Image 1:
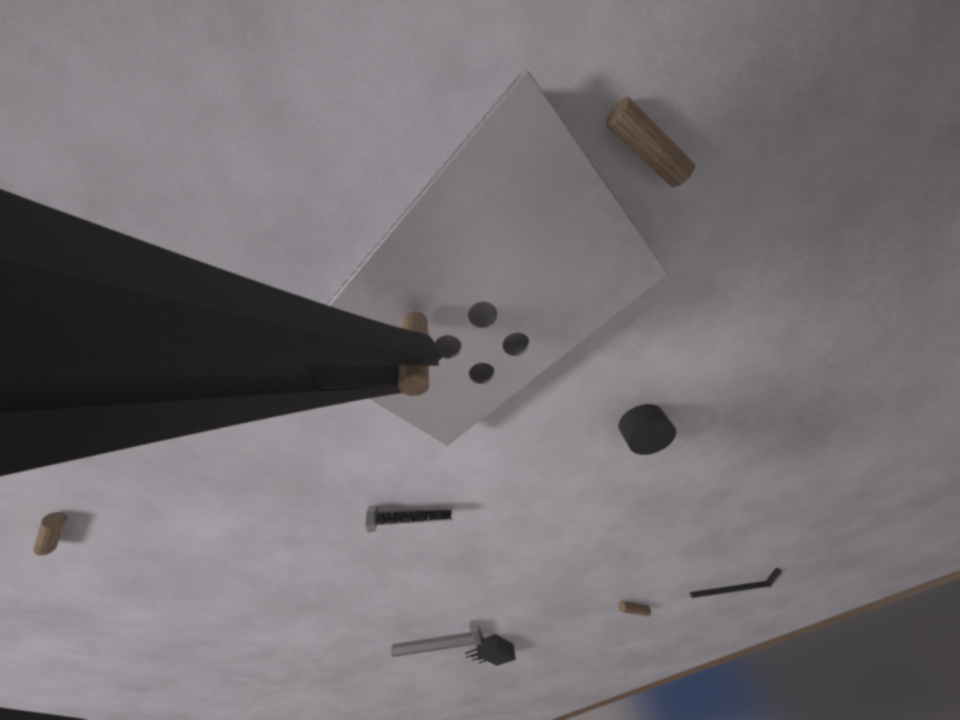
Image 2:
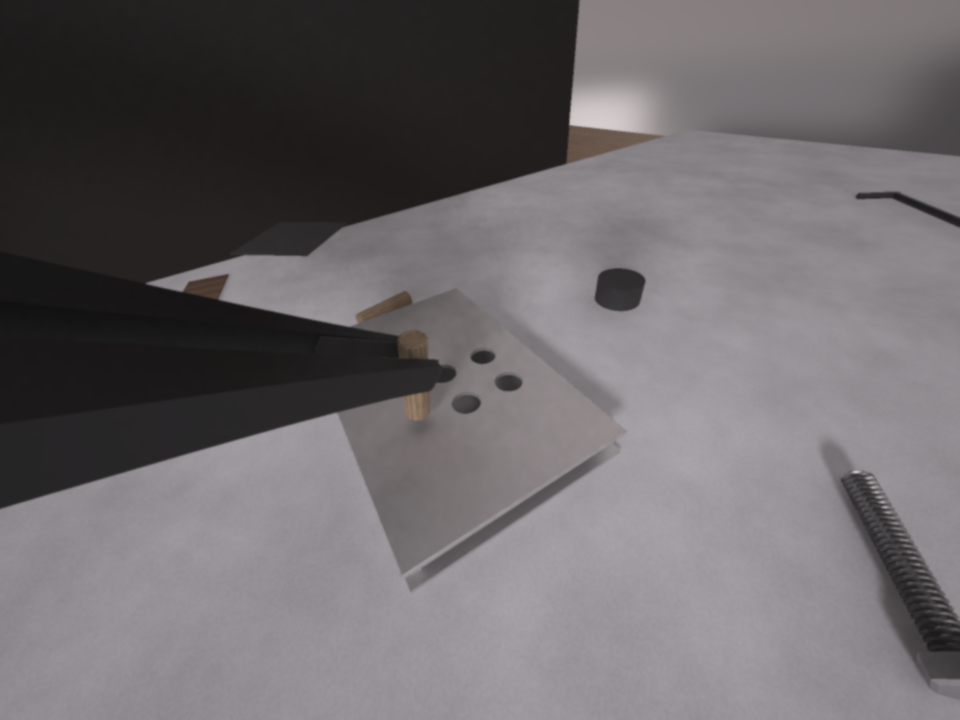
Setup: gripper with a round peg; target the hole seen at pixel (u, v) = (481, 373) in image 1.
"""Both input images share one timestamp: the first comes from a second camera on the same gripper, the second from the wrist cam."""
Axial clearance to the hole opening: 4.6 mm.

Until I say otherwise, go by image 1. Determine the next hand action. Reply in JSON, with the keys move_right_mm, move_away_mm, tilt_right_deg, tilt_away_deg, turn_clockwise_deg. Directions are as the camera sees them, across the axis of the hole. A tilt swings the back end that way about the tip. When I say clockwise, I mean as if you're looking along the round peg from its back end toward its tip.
{"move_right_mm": 24.9, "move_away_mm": 27.8, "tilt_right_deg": -2, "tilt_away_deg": -8, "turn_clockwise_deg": 0}
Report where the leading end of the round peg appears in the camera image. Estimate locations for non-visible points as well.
(415, 321)
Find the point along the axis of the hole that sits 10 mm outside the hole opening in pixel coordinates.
(484, 388)
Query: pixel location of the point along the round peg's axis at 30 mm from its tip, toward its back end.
(414, 380)
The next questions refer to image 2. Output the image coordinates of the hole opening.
(508, 381)
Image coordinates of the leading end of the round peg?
(417, 411)
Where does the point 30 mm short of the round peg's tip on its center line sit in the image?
(413, 345)
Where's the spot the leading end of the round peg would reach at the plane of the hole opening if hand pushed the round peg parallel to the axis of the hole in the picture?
(420, 419)
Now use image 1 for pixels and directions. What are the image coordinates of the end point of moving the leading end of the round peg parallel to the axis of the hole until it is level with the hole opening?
(416, 315)
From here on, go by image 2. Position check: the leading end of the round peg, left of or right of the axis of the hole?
left
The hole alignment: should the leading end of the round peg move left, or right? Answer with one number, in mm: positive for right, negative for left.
35
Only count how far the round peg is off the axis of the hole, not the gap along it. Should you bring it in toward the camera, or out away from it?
Out away from it
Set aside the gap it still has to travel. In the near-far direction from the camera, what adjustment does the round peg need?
Move it farther from the camera.
